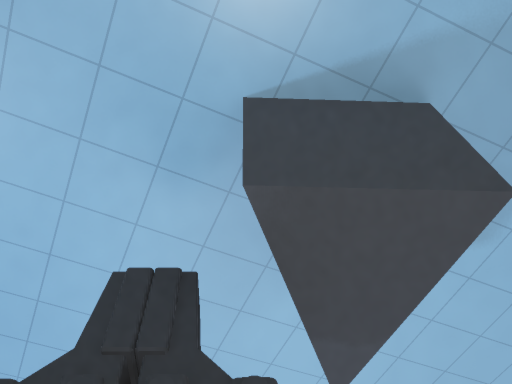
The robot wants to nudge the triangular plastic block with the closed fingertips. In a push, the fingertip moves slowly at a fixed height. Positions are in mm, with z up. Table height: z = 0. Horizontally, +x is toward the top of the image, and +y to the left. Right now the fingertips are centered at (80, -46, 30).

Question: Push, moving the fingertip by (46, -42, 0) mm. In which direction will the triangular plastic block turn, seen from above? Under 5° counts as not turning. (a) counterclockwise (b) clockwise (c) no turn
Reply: b

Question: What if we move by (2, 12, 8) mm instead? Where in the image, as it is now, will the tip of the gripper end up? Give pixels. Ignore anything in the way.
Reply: (93, 315)

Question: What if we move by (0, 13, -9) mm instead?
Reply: (110, 266)

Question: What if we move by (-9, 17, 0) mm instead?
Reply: (90, 322)
